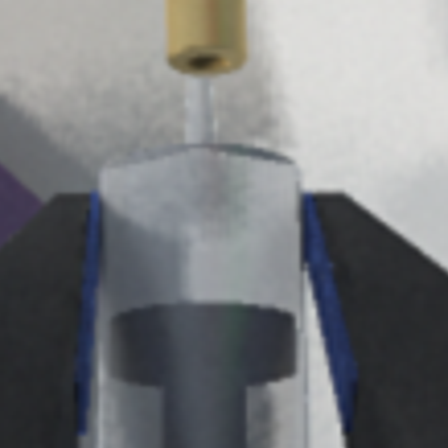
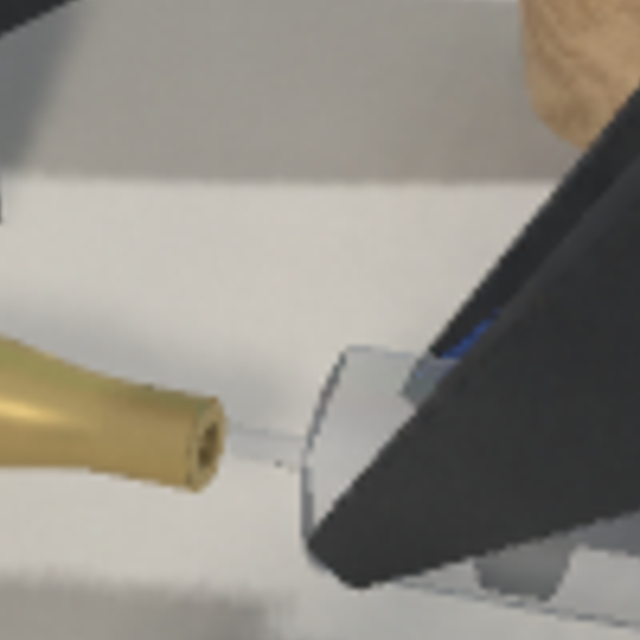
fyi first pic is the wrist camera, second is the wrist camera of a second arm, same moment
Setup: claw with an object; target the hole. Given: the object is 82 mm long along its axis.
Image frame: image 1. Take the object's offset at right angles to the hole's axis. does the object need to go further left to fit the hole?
no
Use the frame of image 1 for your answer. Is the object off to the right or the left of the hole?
It's off to the left.
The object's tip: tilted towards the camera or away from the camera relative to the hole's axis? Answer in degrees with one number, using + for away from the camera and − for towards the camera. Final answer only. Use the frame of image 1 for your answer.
2
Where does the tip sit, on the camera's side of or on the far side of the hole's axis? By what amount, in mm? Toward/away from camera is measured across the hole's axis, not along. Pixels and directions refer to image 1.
camera's side, 2.2 mm
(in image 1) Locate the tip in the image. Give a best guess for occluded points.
[199, 82]
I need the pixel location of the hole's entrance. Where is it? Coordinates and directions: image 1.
[207, 62]
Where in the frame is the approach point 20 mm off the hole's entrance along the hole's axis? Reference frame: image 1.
[209, 218]
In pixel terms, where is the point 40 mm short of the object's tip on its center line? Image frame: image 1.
[203, 409]
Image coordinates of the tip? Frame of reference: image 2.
[233, 441]
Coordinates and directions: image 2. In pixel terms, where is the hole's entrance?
[208, 445]
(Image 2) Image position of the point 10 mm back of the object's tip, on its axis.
[322, 456]
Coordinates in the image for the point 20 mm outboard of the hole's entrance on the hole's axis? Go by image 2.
[386, 481]
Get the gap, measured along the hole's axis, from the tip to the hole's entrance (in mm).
3.4 mm
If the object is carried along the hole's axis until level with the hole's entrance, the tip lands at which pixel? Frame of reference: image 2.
[203, 435]
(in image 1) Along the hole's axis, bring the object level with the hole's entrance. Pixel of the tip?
[198, 56]
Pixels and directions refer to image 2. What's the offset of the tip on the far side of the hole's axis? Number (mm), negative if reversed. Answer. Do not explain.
-2.2
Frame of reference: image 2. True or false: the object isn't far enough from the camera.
True
